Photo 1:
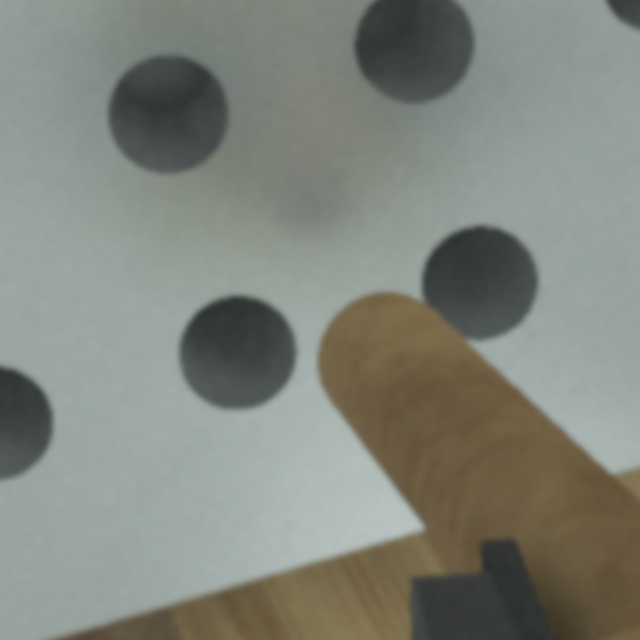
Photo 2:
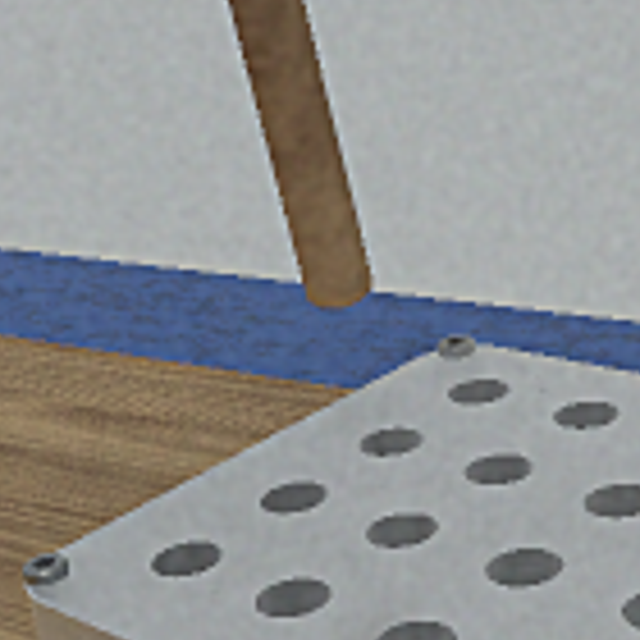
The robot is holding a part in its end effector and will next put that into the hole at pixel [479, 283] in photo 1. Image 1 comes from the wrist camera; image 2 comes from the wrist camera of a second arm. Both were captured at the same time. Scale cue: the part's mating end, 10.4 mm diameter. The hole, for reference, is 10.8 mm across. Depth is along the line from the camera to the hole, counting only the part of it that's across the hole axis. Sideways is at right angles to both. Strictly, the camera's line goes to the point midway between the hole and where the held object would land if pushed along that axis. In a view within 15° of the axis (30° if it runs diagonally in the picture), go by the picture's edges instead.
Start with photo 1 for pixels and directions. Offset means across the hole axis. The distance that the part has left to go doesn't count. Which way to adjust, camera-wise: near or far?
Far.

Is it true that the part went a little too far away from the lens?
No

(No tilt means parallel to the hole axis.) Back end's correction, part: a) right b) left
b

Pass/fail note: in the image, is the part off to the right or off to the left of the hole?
Off to the left

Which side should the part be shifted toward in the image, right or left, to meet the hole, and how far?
Right, 10.1 mm

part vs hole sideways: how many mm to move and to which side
10.1 mm, right
